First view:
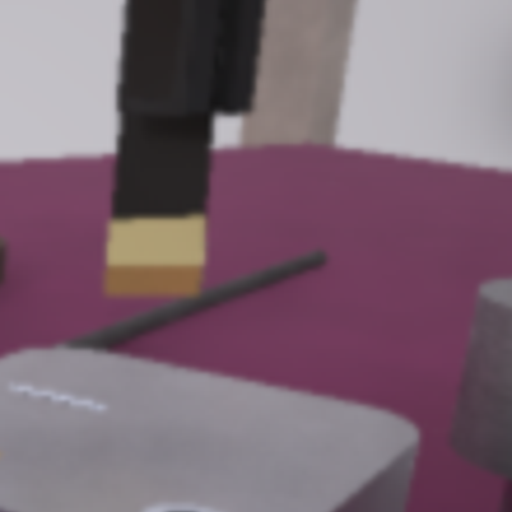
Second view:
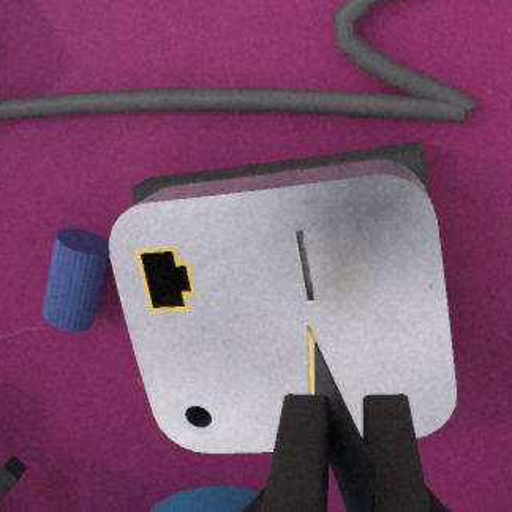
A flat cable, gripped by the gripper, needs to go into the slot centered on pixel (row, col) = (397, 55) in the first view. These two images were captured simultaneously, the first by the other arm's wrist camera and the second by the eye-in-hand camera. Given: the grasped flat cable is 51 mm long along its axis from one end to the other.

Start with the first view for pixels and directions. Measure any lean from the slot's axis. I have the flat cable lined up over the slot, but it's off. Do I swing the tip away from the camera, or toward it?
Away from the camera.
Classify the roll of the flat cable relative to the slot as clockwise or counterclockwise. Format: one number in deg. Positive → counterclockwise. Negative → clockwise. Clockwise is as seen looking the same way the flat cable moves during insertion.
-8
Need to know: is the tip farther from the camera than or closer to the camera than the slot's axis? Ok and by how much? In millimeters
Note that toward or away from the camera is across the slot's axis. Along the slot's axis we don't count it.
closer, 5.2 mm
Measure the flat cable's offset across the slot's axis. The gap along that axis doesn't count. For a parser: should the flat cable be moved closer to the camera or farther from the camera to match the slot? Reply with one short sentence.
It should be moved farther from the camera.
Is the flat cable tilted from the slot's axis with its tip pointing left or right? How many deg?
right, 1°
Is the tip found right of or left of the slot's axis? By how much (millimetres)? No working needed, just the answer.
right, 11.4 mm
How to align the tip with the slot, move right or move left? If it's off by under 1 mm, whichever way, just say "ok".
left
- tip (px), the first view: (150, 295)
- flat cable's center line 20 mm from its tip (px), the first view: (163, 142)
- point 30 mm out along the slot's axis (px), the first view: (73, 186)
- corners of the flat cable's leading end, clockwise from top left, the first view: (103, 294), (197, 295), (200, 295), (106, 294)
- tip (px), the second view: (309, 363)
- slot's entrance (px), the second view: (304, 267)
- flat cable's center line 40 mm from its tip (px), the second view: (351, 473)
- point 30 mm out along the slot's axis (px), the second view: (283, 334)
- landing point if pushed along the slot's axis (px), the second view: (317, 323)
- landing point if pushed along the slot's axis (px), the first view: (137, 415)
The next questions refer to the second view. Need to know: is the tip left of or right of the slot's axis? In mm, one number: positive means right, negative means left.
5.1
